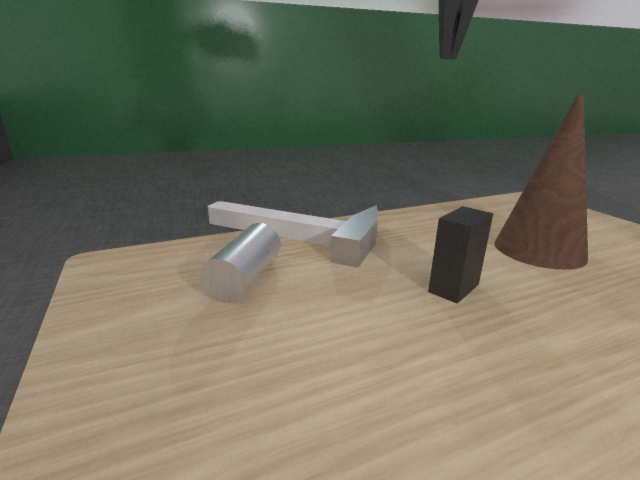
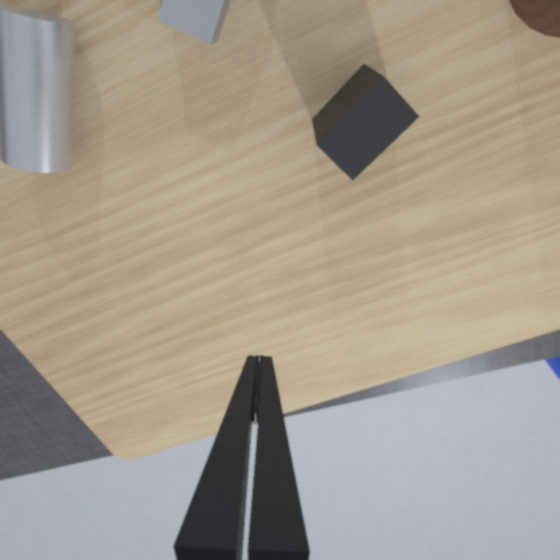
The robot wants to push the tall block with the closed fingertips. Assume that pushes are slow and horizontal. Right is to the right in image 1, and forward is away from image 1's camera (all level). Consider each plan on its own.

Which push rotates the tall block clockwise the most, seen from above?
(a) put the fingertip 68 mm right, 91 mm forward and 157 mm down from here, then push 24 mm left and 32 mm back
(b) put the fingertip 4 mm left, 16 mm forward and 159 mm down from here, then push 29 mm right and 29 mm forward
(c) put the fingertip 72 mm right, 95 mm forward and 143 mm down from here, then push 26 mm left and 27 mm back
(b)

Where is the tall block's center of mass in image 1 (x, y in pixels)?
(460, 253)
